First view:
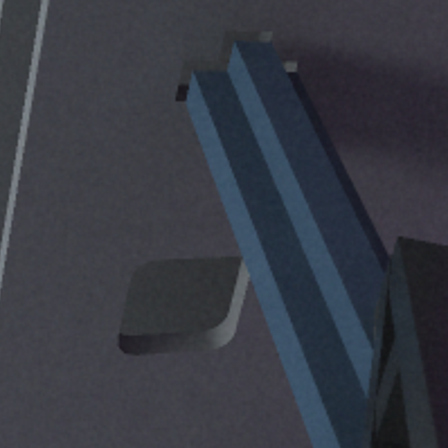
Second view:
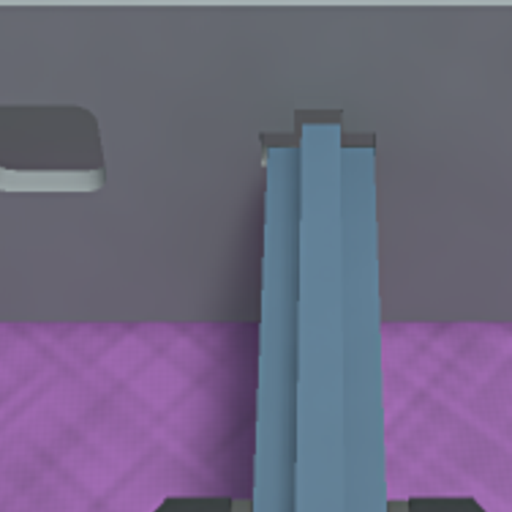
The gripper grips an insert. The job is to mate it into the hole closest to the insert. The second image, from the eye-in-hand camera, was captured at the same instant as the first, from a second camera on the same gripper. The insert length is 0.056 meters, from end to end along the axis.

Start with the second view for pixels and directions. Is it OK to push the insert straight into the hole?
Yes. It's lined up and straight, so guide it straight in.
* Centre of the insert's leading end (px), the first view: (242, 87)
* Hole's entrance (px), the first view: (237, 81)
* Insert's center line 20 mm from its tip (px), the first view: (307, 237)
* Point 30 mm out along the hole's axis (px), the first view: (340, 320)
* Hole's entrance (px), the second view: (318, 149)
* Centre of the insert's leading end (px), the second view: (320, 160)
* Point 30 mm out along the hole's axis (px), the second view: (317, 442)
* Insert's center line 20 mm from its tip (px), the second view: (320, 345)
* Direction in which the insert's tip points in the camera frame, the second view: [0.00, -0.70, 0.72]
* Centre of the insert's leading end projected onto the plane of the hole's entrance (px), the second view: (320, 150)
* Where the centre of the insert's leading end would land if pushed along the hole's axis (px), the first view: (238, 79)
